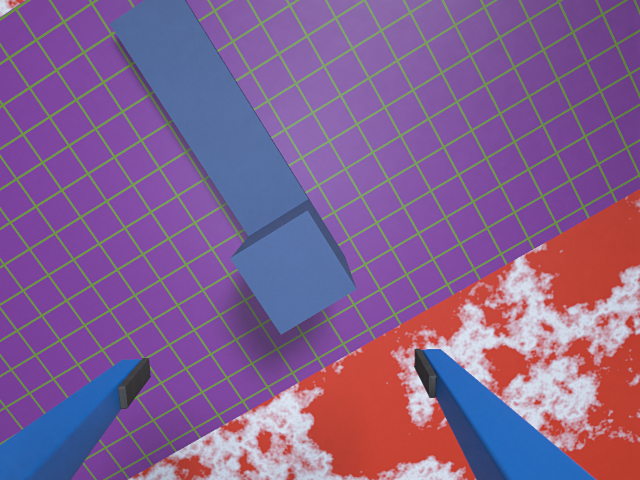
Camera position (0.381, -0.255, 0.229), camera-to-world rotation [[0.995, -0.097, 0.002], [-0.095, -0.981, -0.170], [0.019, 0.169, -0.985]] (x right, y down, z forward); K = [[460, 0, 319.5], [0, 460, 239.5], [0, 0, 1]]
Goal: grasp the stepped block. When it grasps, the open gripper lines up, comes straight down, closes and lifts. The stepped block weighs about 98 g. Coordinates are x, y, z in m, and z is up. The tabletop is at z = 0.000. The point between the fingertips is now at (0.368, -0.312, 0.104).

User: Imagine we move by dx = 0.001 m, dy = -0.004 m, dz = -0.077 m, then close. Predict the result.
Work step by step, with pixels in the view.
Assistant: Open fingertips: (212, 299) and (379, 294)
Their height above the table: 0.026 m
Way in: clear.
The fingers overlap it by 0.034 m from their tips.
They meet a corner or a slope.
That's too steep for friction to hold.
Answer: It slips out as the fingers close.

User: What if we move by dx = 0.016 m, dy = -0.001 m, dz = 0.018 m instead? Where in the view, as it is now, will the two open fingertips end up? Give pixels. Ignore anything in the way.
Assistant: (190, 396) and (495, 385)

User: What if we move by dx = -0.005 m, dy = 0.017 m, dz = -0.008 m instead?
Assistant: (133, 305) and (388, 296)

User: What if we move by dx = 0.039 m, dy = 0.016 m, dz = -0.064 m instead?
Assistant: (289, 254) and (469, 248)

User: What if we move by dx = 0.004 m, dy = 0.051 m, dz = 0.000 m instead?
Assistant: (137, 189) and (419, 181)

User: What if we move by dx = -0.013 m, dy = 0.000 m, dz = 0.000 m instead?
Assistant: (104, 371) and (367, 362)

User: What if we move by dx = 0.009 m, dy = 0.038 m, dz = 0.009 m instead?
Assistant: (151, 238) and (448, 229)
